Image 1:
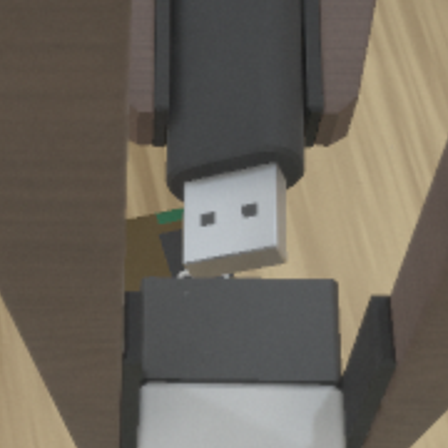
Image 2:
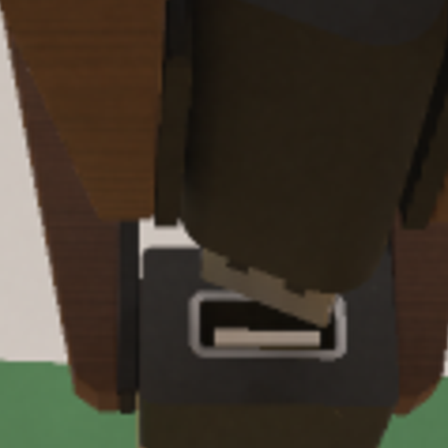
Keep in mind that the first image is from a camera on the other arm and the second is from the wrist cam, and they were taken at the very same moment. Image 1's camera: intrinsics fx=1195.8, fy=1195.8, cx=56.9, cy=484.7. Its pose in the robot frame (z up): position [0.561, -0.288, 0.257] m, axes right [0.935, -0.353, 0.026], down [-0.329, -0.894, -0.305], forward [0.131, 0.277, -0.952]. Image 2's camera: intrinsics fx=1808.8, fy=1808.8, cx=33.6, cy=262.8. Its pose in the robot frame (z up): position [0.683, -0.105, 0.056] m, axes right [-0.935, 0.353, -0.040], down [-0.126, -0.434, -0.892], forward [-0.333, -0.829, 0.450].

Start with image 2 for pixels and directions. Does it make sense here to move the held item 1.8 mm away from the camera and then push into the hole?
Not yet. That move goes the wrong way. Turn the held item 24° counterclockwise, as seen from its back end. Move the held item 1.8 mm toward the camera. Then guide it straight in.
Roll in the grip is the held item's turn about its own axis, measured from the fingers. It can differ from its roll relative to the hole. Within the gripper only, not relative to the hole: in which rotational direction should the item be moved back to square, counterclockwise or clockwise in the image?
Counterclockwise
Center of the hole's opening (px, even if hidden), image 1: [233, 309]
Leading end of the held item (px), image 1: [234, 264]
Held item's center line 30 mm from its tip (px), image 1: [234, 62]
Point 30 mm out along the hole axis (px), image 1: [229, 104]
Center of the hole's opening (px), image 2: [267, 324]
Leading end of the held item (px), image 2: [271, 282]
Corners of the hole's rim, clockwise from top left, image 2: [199, 299], [335, 301], [337, 350], [200, 348]
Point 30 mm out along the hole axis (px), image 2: [300, 170]
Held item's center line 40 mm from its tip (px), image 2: [312, 42]
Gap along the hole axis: 5.2 mm
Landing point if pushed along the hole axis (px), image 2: [266, 306]
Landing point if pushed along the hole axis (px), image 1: [235, 302]
